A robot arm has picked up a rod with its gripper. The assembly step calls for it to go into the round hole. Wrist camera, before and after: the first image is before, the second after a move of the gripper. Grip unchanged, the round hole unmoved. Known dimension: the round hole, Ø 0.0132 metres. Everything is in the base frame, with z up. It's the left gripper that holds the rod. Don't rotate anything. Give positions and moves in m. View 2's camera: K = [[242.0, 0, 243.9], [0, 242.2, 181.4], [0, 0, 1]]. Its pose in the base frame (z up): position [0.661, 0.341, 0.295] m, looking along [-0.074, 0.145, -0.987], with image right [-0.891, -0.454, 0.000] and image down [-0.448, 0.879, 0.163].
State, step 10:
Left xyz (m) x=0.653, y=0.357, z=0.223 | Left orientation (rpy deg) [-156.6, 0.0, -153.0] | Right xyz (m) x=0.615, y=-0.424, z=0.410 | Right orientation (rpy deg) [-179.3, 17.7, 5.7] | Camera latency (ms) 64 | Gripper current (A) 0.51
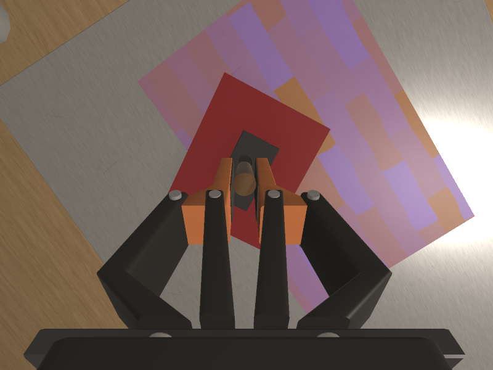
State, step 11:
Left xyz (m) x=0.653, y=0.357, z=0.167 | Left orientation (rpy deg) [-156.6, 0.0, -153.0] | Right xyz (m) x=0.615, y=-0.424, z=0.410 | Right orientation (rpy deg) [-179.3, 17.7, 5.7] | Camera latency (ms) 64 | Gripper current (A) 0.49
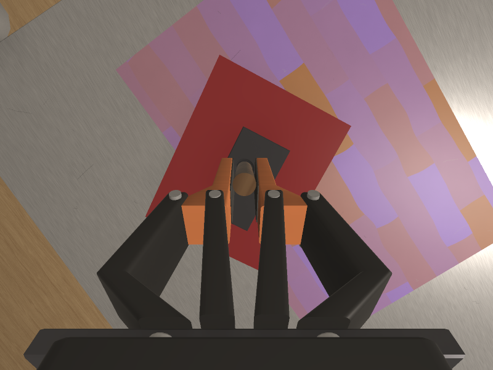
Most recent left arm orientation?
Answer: [-156.6, 0.0, -153.0]
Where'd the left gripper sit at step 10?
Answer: x=0.653, y=0.357, z=0.223
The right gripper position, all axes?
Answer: x=0.615, y=-0.424, z=0.410
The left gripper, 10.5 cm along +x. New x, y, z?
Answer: x=0.758, y=0.357, z=0.167
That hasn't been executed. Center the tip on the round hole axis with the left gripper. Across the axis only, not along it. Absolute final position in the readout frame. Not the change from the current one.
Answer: x=0.653, y=0.358, z=0.167
